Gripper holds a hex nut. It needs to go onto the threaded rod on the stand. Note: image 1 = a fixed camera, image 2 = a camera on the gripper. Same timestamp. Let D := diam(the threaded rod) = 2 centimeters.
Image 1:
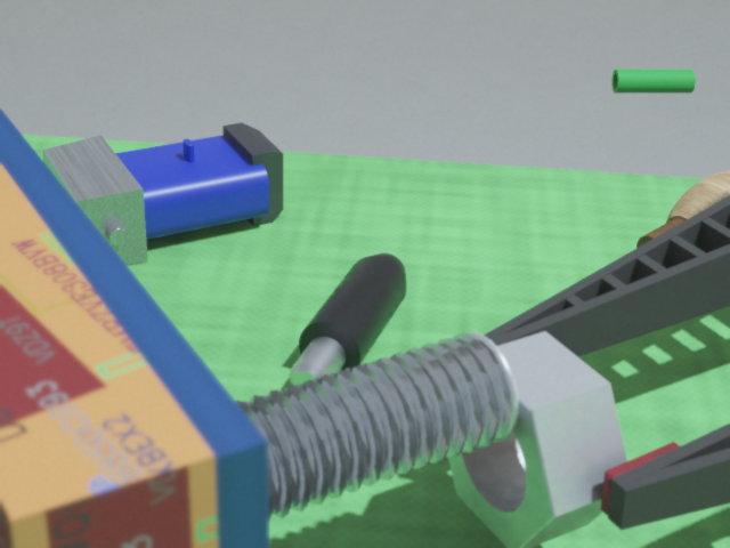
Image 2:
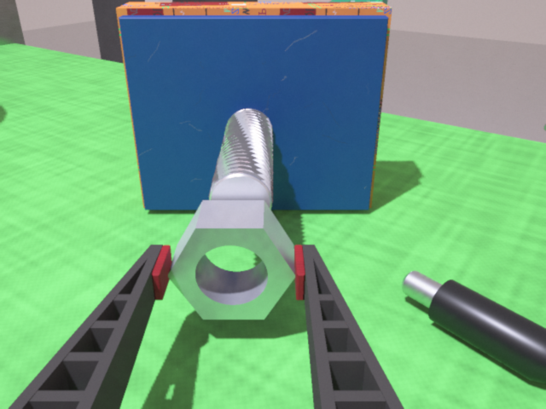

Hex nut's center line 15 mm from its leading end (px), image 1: [558, 431]
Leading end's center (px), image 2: [235, 244]
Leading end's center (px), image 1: [490, 455]
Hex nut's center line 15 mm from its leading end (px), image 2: [232, 272]
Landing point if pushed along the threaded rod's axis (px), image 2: [235, 243]
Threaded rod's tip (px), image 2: [240, 203]
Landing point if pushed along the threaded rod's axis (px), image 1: [487, 457]

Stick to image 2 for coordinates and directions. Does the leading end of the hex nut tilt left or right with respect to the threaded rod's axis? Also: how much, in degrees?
0 deg
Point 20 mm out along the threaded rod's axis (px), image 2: [236, 237]
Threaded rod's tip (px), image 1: [487, 384]
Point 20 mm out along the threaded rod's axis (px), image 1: [578, 355]

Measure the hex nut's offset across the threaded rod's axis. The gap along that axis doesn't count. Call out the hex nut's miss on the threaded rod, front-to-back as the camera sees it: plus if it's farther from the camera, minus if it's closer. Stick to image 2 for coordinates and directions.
+14.5 mm
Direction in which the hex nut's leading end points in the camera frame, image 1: [-0.87, 0.23, -0.45]
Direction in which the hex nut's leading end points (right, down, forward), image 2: [0.00, -0.47, 0.88]
